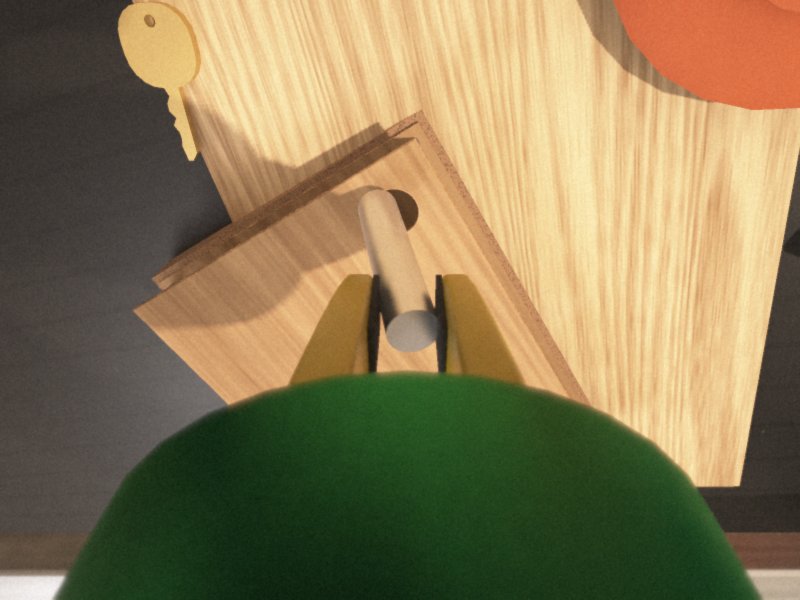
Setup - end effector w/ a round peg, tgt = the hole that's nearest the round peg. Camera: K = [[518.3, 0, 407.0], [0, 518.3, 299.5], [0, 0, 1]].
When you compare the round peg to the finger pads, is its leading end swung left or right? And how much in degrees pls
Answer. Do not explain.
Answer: 10 degrees left
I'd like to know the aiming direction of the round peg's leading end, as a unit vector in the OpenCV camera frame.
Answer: [-0.18, -0.59, 0.78]
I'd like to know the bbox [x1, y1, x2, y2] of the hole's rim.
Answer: [371, 189, 418, 234]
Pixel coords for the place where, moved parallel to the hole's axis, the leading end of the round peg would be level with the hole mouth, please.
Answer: x=378, y=203
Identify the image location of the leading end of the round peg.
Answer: x=377, y=207
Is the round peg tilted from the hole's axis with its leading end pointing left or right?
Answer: Left
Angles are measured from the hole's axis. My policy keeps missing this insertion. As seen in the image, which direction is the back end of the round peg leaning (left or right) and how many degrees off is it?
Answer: Right, 15 degrees
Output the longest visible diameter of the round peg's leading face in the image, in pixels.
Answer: 39
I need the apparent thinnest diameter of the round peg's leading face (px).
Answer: 35
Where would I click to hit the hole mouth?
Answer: x=394, y=212
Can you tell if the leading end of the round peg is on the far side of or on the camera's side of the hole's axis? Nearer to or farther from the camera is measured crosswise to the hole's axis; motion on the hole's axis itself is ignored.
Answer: Camera's side
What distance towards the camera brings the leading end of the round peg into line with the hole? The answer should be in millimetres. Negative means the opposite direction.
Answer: -1.7
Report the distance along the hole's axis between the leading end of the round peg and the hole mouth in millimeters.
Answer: 4.3 mm
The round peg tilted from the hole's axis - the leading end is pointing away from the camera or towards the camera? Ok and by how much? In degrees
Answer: 1 degree towards
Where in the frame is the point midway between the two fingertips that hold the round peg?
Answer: x=407, y=299
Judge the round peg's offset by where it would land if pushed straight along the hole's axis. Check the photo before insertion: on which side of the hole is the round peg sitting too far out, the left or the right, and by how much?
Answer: The left, 6.1 mm
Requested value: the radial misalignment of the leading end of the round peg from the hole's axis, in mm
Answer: 6.3
